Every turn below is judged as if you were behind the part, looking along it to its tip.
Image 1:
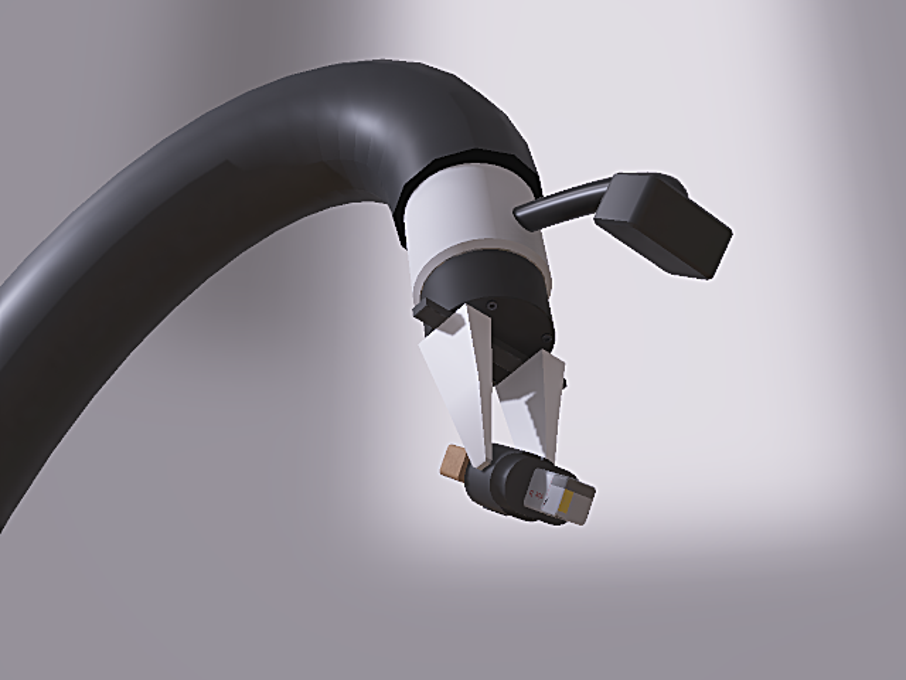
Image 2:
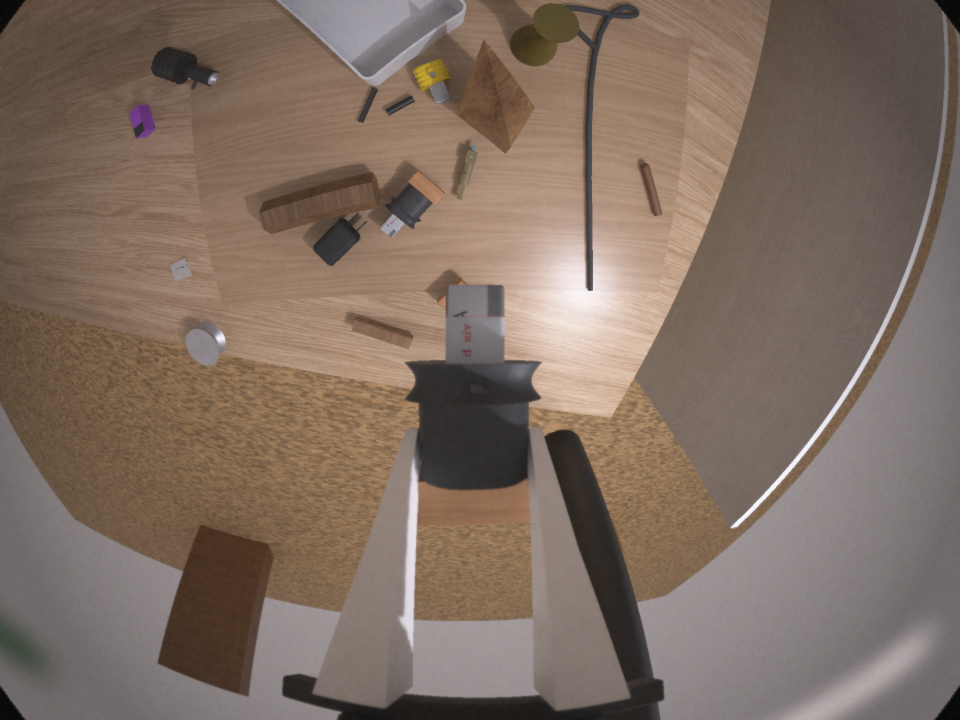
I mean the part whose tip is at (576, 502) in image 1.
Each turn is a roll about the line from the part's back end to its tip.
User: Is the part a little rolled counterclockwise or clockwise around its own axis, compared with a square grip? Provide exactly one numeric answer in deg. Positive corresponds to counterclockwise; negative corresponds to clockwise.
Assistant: -5
